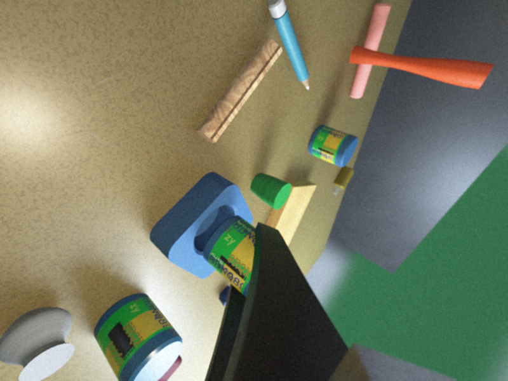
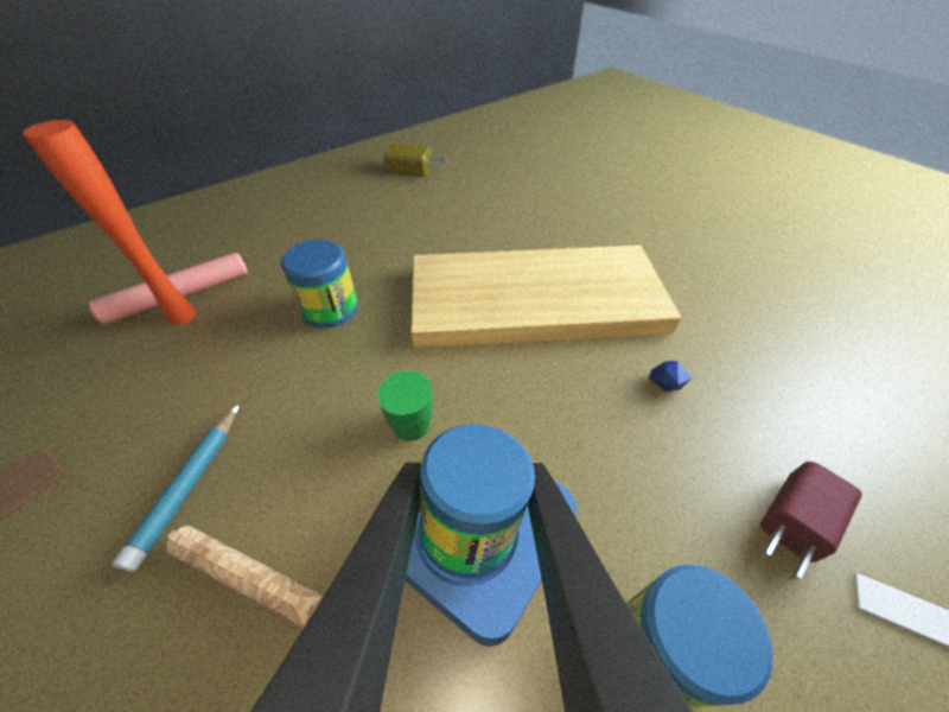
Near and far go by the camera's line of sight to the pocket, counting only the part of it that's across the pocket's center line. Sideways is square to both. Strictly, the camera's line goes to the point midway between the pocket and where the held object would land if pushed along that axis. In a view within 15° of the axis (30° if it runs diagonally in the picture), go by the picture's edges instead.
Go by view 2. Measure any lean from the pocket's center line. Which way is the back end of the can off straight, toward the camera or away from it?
Away from the camera, by 7°.
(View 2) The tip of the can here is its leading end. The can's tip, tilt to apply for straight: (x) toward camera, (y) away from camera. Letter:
y
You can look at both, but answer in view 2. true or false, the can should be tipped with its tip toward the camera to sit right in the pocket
false
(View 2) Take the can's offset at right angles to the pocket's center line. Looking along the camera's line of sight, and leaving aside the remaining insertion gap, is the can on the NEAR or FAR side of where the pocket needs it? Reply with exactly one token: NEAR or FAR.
NEAR
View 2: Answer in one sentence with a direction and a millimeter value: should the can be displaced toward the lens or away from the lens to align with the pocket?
It should be displaced 3 mm away from the lens.
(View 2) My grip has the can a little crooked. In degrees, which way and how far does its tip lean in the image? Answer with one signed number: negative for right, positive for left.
6°
